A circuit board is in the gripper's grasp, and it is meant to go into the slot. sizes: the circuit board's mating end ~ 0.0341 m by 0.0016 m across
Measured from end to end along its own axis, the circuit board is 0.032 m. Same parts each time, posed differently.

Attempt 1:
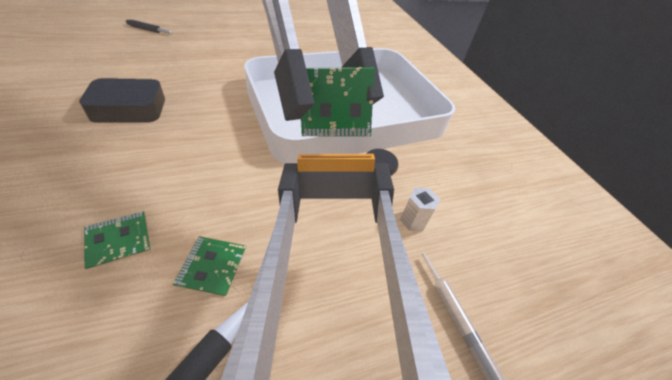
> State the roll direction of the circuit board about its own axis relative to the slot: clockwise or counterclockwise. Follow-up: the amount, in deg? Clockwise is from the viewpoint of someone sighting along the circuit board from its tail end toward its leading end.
0.0°
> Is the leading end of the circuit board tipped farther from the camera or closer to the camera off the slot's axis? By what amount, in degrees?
0.3° closer
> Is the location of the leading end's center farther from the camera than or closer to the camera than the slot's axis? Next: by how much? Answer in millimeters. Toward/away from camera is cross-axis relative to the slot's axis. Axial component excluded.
0.0 mm

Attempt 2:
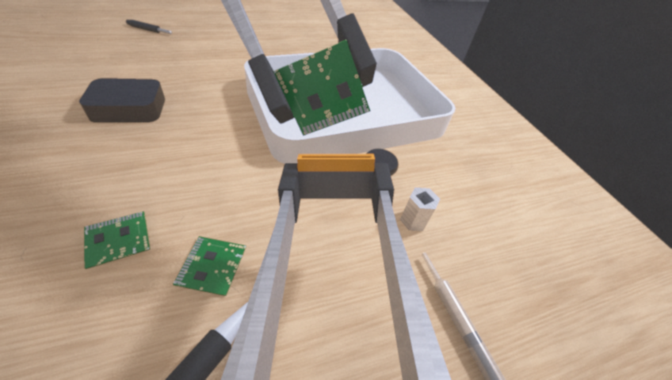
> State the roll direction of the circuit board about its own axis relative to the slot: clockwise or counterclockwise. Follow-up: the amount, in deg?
3.7° clockwise
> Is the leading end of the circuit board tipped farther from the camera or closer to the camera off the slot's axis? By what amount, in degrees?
0.7° closer
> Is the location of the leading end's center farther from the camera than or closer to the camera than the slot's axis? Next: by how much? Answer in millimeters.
4.0 mm closer

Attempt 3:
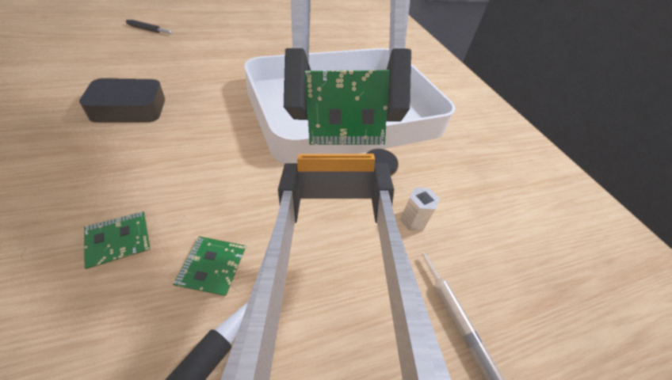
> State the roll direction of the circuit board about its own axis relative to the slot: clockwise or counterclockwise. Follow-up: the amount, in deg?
3.4° clockwise
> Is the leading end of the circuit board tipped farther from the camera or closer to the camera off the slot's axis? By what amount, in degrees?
0.5° closer
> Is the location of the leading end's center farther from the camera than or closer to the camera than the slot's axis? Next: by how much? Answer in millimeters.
13.8 mm closer

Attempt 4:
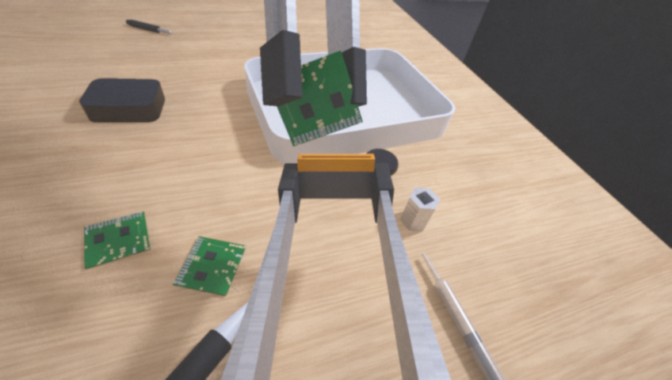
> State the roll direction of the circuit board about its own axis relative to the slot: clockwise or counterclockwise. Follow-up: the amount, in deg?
2.8° counterclockwise
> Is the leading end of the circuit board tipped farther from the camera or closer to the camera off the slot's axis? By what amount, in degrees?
6.7° closer
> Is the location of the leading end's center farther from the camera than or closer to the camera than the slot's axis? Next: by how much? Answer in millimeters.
9.1 mm closer

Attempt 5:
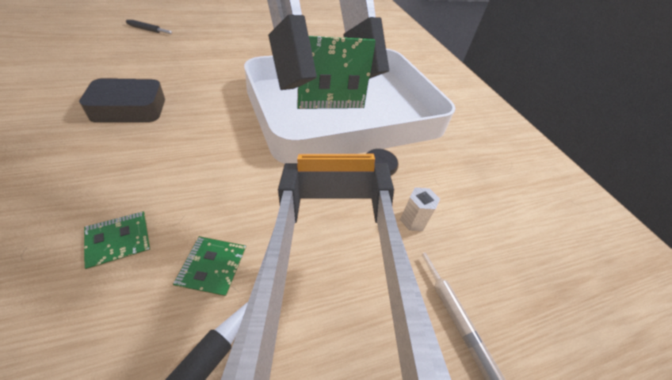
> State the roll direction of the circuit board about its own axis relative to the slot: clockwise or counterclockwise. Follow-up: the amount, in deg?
17.5° counterclockwise
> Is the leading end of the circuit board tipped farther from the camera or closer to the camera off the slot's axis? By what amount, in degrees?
5.4° farther
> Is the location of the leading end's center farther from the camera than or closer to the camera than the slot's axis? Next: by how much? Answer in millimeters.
5.4 mm farther

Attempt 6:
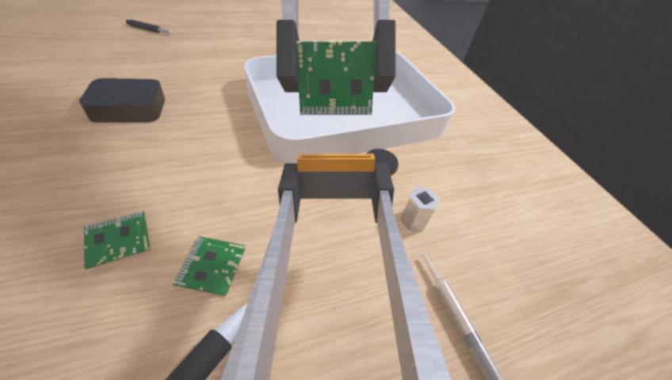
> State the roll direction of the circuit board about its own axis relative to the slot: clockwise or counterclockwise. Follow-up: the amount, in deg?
0.0°
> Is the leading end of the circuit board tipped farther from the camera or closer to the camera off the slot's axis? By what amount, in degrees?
0.0°
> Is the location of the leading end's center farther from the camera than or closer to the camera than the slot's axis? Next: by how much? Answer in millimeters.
0.0 mm

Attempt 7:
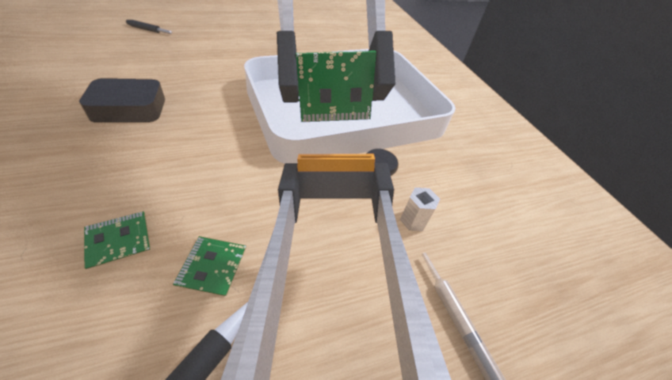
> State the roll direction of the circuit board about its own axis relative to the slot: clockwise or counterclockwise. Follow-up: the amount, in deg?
5.5° counterclockwise
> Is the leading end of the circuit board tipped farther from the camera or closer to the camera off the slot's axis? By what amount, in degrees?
8.9° farther
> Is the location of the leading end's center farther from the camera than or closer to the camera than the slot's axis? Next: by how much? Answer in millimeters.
2.5 mm farther

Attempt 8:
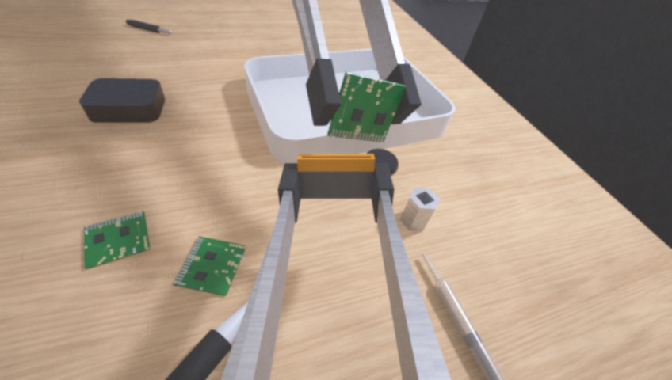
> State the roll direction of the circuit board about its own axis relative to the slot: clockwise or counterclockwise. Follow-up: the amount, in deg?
22.7° counterclockwise
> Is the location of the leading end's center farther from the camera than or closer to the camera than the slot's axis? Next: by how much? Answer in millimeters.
9.9 mm farther
